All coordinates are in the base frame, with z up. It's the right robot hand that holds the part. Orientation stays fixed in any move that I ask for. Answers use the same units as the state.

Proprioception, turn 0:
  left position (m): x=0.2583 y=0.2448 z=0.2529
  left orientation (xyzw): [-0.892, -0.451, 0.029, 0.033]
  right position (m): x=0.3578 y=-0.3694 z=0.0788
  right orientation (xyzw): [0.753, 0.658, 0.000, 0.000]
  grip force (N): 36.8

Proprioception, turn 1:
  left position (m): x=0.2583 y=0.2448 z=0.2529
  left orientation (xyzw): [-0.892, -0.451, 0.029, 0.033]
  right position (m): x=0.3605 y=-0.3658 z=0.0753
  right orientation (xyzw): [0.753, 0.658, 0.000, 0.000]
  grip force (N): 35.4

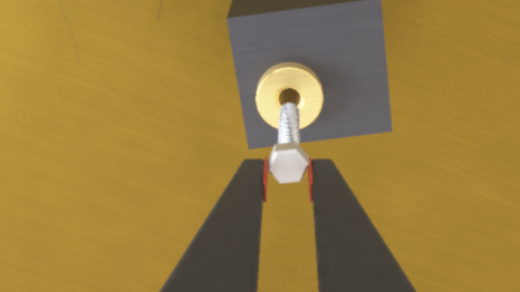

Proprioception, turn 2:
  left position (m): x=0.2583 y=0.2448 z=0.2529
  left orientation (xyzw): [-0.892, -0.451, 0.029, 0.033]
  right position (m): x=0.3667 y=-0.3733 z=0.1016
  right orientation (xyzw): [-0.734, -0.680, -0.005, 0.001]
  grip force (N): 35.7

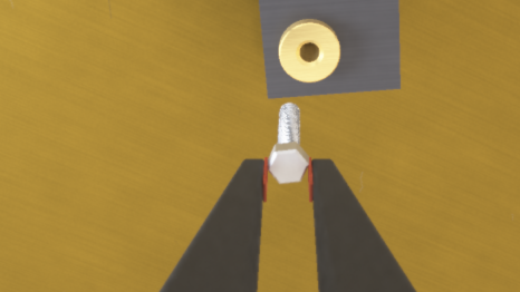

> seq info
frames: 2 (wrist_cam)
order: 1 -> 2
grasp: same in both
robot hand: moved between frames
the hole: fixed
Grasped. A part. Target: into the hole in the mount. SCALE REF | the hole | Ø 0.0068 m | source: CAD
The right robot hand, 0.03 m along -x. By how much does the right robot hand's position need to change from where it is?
x=-0.0300 y=0.0000 z=0.0000

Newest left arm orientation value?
[-0.892, -0.451, 0.029, 0.033]

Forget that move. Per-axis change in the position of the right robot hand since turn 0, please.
x=0.0089 y=-0.0039 z=0.0228
